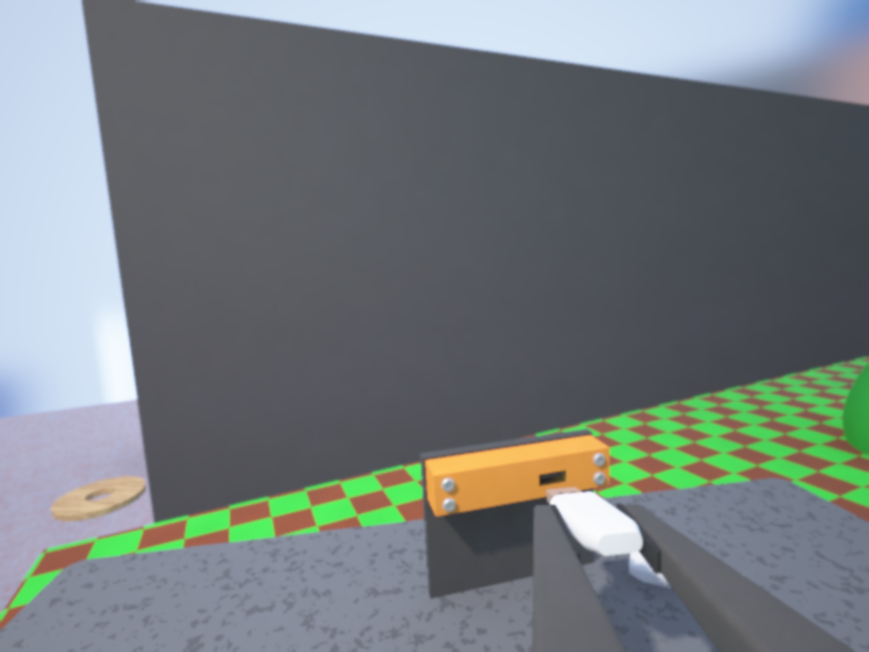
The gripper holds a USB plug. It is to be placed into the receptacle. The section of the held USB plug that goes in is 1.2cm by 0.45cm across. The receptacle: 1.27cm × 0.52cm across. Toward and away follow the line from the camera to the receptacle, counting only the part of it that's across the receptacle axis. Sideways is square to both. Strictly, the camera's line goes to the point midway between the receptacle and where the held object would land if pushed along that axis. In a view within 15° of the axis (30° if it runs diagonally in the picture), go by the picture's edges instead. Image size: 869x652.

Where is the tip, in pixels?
(561, 493)
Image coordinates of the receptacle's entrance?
(552, 478)
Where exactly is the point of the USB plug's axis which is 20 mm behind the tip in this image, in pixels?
(583, 512)
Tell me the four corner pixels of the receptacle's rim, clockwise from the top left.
(538, 474), (566, 470), (566, 481), (538, 486)
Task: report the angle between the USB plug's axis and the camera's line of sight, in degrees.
28.0
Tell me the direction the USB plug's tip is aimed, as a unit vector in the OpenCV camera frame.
[-0.12, 0.04, 0.99]
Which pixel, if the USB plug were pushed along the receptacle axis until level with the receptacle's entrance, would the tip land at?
(546, 479)
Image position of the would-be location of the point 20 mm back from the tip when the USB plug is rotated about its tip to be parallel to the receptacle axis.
(589, 520)
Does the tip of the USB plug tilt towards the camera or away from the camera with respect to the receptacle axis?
Away
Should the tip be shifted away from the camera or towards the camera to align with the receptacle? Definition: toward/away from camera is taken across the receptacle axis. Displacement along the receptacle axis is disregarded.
Away
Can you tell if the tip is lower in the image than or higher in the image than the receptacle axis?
Lower
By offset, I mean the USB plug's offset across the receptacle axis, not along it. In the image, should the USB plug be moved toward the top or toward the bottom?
Top
